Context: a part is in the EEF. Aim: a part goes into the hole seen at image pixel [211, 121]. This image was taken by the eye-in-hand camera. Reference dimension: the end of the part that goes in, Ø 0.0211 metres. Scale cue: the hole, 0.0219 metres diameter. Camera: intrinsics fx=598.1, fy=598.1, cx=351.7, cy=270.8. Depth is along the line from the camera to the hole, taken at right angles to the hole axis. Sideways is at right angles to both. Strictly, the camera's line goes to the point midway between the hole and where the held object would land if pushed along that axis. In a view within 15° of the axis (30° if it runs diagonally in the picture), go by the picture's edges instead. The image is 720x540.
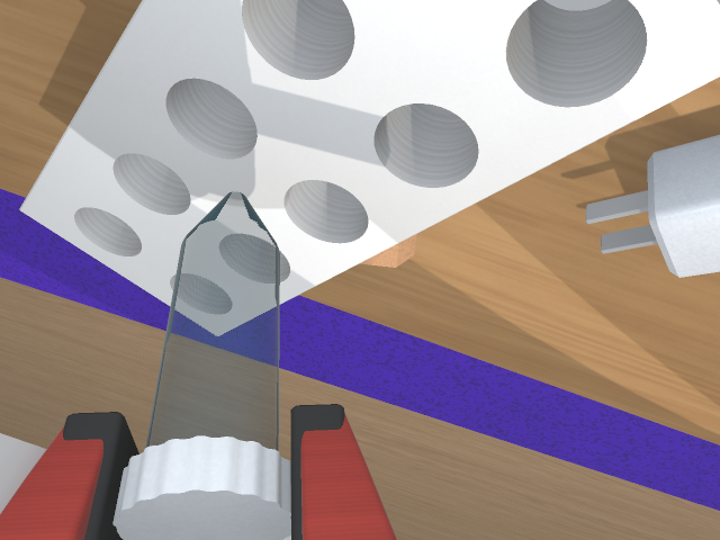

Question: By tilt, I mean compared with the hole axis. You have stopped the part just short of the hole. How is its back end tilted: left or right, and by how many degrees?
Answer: Right, 14°
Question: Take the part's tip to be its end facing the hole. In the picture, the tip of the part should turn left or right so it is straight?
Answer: right
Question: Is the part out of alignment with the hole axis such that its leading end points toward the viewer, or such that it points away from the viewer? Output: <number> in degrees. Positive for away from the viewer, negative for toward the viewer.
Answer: 17
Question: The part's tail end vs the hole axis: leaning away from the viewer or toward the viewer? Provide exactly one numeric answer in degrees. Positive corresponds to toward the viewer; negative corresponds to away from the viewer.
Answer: 17
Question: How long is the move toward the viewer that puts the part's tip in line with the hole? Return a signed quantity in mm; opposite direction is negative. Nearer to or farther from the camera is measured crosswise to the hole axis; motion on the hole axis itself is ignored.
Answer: 11
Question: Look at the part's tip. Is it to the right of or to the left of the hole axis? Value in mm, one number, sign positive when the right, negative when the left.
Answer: 14
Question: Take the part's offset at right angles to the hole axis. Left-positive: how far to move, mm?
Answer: 14 mm
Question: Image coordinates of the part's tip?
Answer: [235, 200]
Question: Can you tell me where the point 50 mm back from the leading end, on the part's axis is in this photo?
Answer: [220, 376]
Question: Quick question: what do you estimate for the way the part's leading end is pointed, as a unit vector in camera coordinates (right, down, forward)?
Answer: [-0.08, -0.72, 0.69]
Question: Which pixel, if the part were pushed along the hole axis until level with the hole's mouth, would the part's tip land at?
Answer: [247, 179]
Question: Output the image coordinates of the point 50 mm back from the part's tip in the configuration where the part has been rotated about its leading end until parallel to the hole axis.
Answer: [132, 384]
